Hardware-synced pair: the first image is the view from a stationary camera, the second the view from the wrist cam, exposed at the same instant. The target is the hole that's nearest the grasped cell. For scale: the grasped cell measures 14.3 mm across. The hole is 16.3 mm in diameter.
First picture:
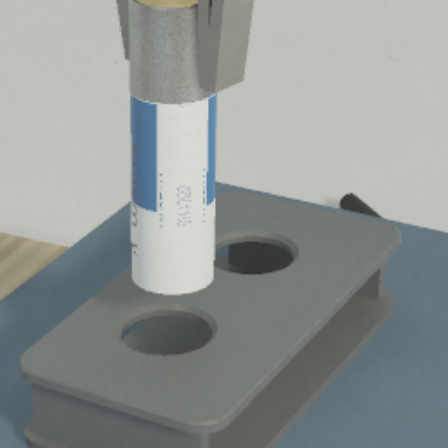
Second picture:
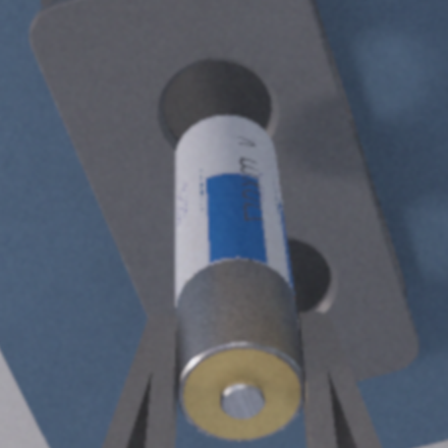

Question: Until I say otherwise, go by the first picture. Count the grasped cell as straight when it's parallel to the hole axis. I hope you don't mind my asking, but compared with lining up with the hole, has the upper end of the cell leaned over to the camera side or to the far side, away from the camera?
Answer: Far side
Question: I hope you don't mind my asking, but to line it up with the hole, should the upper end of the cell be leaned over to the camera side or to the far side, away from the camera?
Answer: Camera side
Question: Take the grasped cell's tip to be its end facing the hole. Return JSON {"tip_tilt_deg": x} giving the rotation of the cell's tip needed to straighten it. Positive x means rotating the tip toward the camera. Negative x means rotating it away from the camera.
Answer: {"tip_tilt_deg": -2}
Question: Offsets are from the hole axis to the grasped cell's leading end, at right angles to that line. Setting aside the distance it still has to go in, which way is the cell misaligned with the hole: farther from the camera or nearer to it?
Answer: Farther
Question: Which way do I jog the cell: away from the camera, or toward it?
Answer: toward
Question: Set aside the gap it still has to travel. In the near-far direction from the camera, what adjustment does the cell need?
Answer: Move it nearer the camera.
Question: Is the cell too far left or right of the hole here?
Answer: right
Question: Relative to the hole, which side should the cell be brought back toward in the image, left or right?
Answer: Left
